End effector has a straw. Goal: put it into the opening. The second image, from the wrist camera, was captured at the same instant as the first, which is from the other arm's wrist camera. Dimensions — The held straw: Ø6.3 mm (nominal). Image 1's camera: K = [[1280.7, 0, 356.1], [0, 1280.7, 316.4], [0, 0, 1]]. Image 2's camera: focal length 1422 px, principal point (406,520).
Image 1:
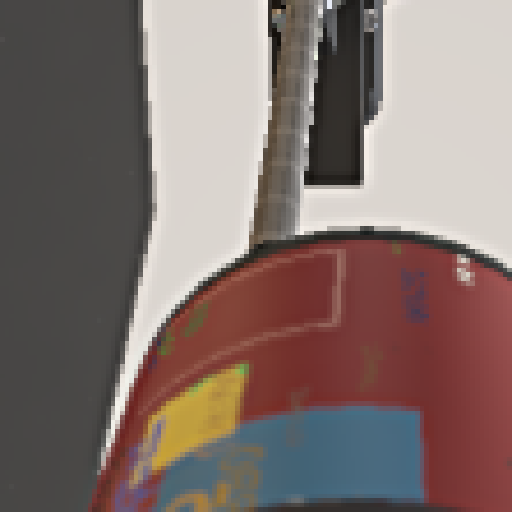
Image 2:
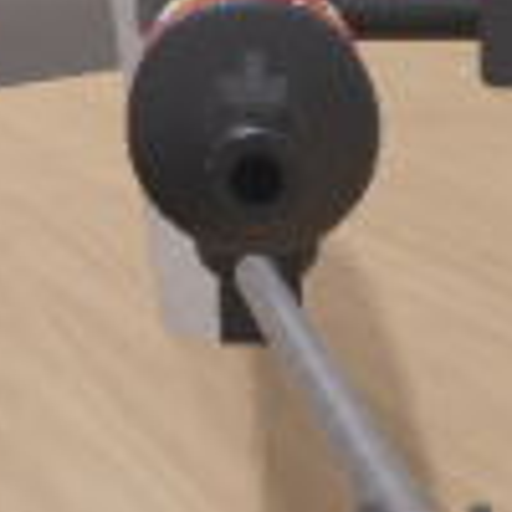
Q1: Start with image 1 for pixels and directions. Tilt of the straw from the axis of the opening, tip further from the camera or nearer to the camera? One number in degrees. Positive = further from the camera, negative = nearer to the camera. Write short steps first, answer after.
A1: Tip at (270,260)
50 mm back along its center line: (294,83)
If it were straight, that would be at (294,130)
The difference has a component of 48.5 px nearer to the camera
At about 5.97 px/mm, that's 48.5 / 5.97 = 8.1 mm
Its rear end leans asin(8.1 / 50) = 9° that way, so its tip points further from the camera
Answer: 9

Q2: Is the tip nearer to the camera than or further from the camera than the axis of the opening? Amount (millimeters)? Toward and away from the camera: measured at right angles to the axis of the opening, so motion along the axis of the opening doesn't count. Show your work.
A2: Image 1: tip at (270,260), opening at (369,286)
Image 2: tip at (255,274), opening at (256,180)
Let g be the gap along the axis, d the offset away from image 1's camera, and s the offset to the right in image 1
s ≈ -12.6 mm
In image 1 it looks 3.0 mm out along the axis: 0.44 g - 0.89 d - 0.08 s = 3.0
In image 2 it looks -0.9 mm across the axis (right is positive): -1.0 d - 0.09 s = -0.9
Solving: g = 8.6 mm, d = 2.0 mm
Answer: further, 2.0 mm
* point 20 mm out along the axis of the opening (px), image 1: (371,221)
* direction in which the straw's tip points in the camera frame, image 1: [-0.02, 0.60, -0.80]
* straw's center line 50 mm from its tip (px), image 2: (323,388)
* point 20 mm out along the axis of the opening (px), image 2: (258,213)
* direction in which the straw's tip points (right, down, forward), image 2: [-0.26, -0.44, 0.86]
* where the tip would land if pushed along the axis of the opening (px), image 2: (254,258)
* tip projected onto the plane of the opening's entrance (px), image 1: (265,291)
